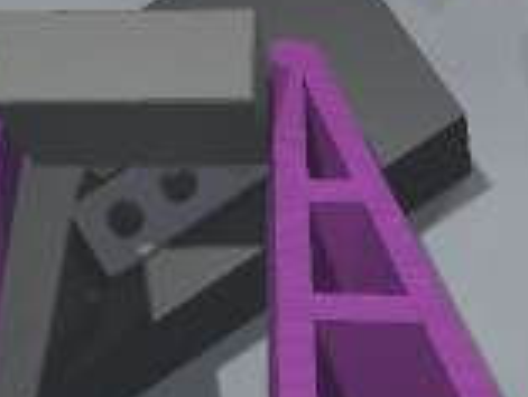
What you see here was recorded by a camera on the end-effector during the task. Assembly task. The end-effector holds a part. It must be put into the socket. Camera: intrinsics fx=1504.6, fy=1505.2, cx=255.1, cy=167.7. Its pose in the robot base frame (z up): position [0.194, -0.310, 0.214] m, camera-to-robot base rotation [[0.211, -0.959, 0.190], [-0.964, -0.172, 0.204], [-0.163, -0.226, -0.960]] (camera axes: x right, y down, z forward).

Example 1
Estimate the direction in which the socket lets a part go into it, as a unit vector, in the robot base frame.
[0.00, 0.00, -1.00]
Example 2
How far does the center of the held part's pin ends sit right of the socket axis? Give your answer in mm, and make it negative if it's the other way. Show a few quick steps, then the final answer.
Leading end at [172, 163], socket at [176, 183]
Gap along the axis ≈ 12.4 mm
Pushed straight in, it lands at [193, 186]
Its miss has a component of 17.6 px right
Scale that way ≈ 7.86 px/mm
Offset = 17.6 / 7.86 = 2.2 mm
Final answer: +2.2
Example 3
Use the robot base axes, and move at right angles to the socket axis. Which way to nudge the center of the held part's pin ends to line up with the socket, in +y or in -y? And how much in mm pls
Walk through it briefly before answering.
Move right ≈ -2.2 mm, along [0.21, -0.98, 0.00]
Move down in the image ≈ -0.4 mm, along [-0.98, -0.21, 0.00]
y: -2.2 × -0.98 + -0.4 × -0.21 = 2.2 mm
Final answer: +y, 2.2 mm
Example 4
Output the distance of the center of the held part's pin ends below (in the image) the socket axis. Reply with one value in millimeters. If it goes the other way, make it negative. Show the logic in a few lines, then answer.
Leading end at [172, 163], socket at [176, 183]
Gap along the axis ≈ 12.4 mm
Pushed straight in, it lands at [193, 186]
Its miss has a component of 3.1 px down in the image
Scale that way ≈ 7.84 px/mm
Offset = 3.1 / 7.84 = 0.4 mm
Final answer: +0.4
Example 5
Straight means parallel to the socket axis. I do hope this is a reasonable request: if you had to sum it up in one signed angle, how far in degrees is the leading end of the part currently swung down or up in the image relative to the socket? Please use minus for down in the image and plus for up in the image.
-2°
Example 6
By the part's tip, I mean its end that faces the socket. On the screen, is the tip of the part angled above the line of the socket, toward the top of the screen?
No
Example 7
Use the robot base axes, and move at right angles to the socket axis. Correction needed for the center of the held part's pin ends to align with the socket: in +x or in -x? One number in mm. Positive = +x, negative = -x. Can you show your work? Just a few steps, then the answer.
Move right ≈ -2.2 mm, along [0.21, -0.98, 0.00]
Move down in the image ≈ -0.4 mm, along [-0.98, -0.21, 0.00]
x: -2.2 × 0.21 + -0.4 × -0.98 = -0.1 mm
Final answer: -0.1
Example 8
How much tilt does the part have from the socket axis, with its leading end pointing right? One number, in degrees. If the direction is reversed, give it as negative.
-5
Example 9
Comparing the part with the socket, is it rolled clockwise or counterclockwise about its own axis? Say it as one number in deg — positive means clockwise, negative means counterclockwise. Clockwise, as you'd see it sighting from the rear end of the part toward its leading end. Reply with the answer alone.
+33
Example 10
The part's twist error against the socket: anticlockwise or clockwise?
The twist error is clockwise.
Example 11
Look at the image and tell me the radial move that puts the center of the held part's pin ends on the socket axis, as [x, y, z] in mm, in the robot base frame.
[-0.1, 2.3, 0.0]
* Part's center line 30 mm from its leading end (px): [133, 83]
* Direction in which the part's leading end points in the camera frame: [0.08, 0.26, 0.96]
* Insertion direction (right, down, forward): [0.16, 0.23, 0.96]
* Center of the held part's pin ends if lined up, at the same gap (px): [153, 160]
